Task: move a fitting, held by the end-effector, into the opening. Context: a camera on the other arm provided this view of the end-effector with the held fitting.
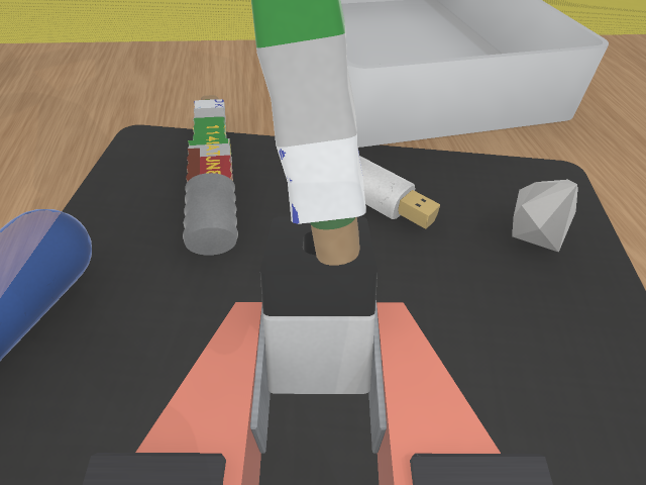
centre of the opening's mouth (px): (319, 242)
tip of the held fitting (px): (338, 245)
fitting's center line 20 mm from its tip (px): (307, 42)
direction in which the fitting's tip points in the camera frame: [0.15, 0.87, 0.48]
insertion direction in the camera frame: [0.00, 0.89, 0.45]
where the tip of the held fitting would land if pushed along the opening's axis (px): (336, 336)
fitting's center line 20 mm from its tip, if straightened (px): (342, 39)
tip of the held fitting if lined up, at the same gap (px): (319, 172)
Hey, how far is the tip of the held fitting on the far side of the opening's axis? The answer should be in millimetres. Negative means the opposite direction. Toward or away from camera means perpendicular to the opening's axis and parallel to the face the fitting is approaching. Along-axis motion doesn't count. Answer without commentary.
-24.7
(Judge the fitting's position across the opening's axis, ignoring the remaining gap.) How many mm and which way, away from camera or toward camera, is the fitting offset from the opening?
24.7 mm toward the camera.
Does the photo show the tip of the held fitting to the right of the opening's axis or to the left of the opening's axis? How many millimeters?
right, 2.5 mm
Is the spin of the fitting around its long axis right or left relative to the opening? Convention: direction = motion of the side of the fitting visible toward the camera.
left
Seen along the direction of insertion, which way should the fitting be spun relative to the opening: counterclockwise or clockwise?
It should be spun counterclockwise.
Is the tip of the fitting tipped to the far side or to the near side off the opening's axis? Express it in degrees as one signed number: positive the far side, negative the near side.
2
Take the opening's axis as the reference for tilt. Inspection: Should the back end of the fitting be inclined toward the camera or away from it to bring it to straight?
The back end should be inclined 2° away from the camera.
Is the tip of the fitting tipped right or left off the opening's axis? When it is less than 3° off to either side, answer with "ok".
right
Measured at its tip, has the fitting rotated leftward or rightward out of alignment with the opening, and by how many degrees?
Rightward, 9°
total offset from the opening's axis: 24.8 mm
